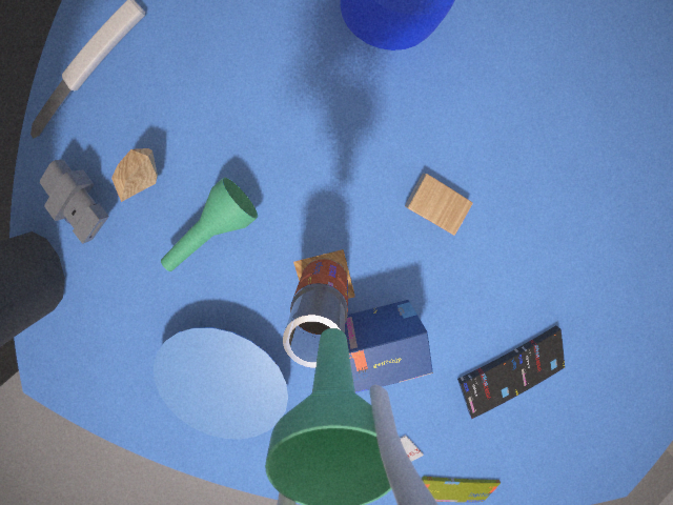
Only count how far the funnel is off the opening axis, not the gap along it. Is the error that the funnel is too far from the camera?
No

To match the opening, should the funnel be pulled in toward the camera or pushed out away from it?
Pushed out

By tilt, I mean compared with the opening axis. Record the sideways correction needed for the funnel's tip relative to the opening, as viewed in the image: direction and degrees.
Right, 2°

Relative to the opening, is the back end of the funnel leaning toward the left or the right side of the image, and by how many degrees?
Toward the right side, 2 degrees

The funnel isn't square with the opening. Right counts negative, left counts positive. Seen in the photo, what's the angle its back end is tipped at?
-2°

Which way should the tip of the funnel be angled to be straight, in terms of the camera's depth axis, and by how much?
Toward the camera, 3°

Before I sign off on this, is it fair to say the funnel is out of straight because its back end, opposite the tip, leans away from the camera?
No

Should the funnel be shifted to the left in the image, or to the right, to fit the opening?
It should be shifted to the left.

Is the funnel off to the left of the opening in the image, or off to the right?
It's off to the right.
